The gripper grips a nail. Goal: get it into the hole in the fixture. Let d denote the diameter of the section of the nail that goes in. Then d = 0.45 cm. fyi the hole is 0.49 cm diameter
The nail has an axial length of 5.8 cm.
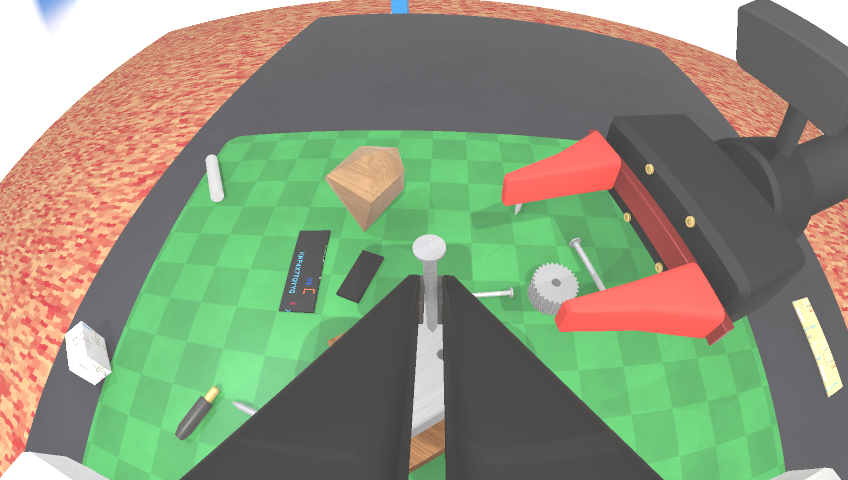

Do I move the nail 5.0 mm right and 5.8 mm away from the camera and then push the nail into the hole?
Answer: No. That move goes the wrong way. Shift the nail 5.0 mm right and 5.8 mm towards the camera. Then guide it straight in.
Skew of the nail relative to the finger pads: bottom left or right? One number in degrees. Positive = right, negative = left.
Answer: 2
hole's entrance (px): (442, 353)
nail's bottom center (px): (432, 331)
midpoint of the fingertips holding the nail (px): (431, 284)
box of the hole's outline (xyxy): [437, 348, 448, 358]
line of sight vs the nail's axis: 25°
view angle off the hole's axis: 22°
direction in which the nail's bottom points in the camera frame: [0.04, 0.64, 0.77]
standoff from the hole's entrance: 10.3 mm
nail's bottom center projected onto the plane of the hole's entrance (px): (432, 341)
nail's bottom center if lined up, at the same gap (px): (443, 344)
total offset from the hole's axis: 7.7 mm
